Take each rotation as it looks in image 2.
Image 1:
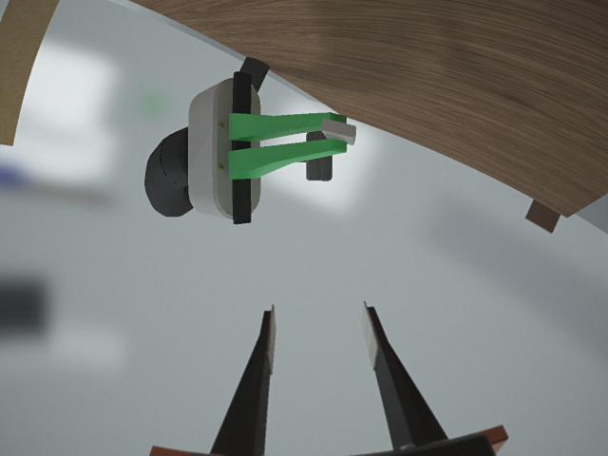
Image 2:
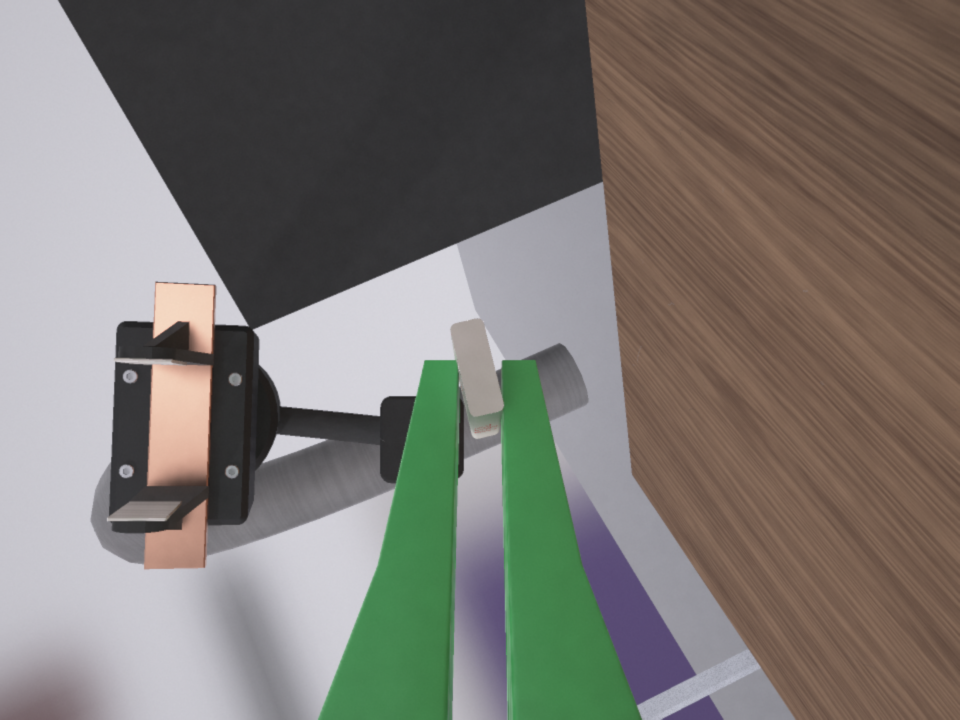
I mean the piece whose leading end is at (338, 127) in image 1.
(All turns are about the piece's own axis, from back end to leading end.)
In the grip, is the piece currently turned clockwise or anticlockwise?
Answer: anticlockwise
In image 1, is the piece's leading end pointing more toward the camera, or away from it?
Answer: toward
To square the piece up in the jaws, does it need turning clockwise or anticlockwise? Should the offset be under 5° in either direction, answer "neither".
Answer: clockwise
